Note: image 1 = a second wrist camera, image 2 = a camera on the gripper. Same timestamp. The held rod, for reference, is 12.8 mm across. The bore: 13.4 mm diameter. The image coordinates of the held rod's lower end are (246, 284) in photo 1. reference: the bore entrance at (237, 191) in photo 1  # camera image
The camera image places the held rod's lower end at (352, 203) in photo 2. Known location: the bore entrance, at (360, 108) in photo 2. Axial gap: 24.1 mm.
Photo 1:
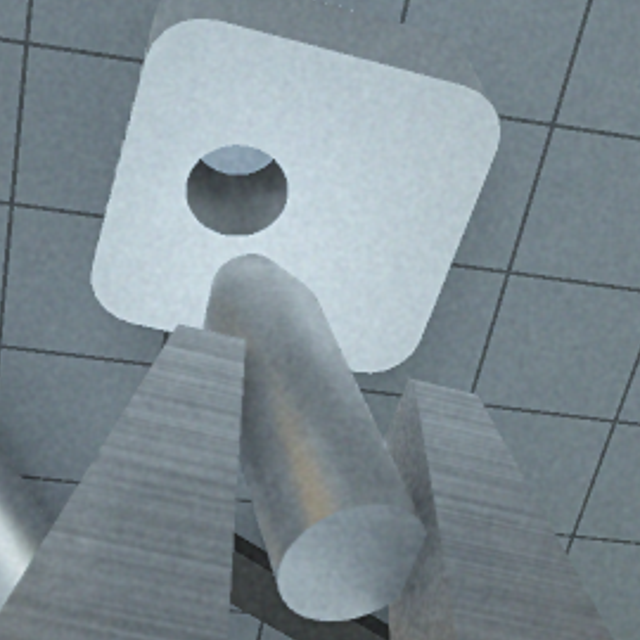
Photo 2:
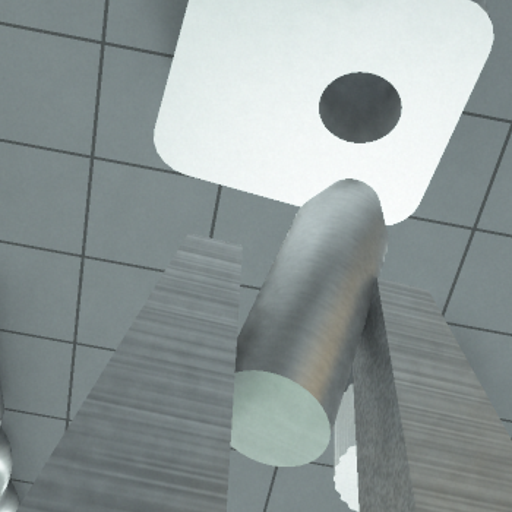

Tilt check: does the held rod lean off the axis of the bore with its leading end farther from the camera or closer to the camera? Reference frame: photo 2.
Farther
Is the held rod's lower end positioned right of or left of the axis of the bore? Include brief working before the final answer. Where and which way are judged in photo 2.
Leading end at (352, 203), bore at (360, 108)
Gap along the axis ≈ 24.1 mm
Pushed straight in, it lands at (352, 113)
Its miss has a component of 7.3 px left
Scale that way ≈ 6.22 px/mm
Offset = 7.3 / 6.22 = 1.2 mm
Answer: Left
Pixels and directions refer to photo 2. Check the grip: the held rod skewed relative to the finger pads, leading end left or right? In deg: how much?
15° right
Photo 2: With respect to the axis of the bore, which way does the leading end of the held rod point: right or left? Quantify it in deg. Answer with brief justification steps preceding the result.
Leading end at (352, 203)
30 mm back along its center line: (295, 349)
If it were straight, that would be at (352, 367)
The difference has a component of 56.4 px left
At about 9.08 px/mm, that's 56.4 / 9.08 = 6.2 mm
Its tail end leans asin(6.2 / 30) = 12° that way, so its leading end points right
Answer: 12° right
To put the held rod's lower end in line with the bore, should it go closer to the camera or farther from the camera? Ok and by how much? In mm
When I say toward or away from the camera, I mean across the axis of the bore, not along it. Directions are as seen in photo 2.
0.9 mm closer
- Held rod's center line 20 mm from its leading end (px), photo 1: (291, 400)
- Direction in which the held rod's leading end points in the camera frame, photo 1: [-0.26, -0.45, 0.85]
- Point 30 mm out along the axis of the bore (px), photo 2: (361, 224)
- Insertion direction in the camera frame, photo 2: [0.06, -0.49, 0.87]
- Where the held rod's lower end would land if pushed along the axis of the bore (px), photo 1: (245, 185)
